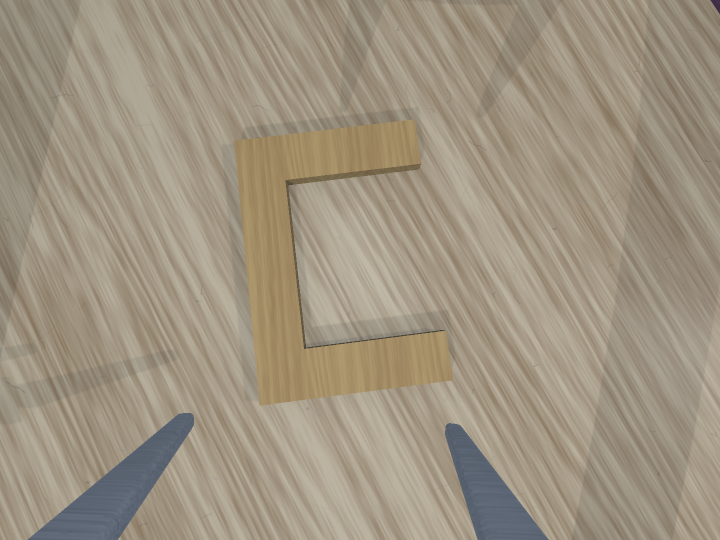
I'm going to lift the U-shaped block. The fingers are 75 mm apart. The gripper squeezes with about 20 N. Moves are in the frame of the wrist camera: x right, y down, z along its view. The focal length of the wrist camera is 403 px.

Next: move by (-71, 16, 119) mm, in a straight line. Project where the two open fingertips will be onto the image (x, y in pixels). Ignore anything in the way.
(157, 372) and (284, 377)

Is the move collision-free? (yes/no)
no
